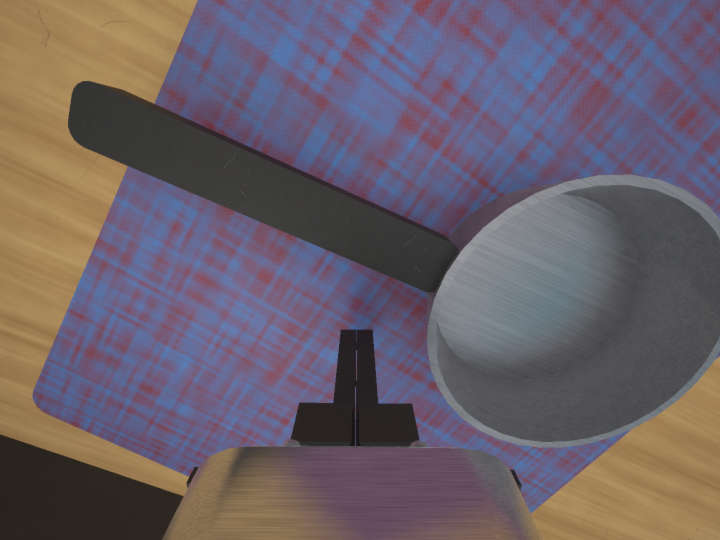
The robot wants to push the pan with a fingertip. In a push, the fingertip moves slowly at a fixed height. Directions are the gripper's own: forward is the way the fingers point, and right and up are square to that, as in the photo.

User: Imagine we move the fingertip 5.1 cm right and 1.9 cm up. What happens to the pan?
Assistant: It slides along with almost no turn.
